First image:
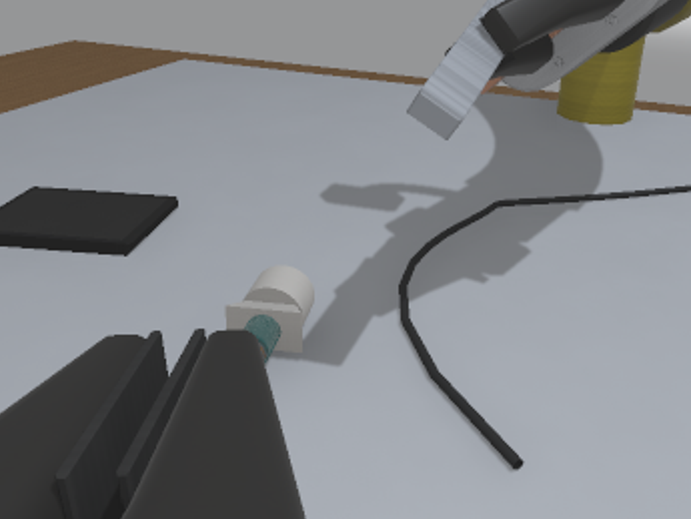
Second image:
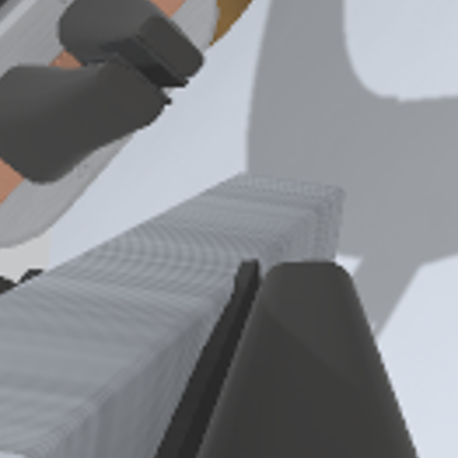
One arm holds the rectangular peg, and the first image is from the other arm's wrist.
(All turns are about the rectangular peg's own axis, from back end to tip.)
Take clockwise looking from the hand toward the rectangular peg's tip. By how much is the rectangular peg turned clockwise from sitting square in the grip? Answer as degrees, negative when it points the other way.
+11

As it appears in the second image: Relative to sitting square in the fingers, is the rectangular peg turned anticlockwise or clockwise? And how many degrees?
11 degrees clockwise

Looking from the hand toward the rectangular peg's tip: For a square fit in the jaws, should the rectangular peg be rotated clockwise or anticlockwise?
Anticlockwise

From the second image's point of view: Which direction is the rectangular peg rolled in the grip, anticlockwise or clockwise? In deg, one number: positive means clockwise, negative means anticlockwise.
+11
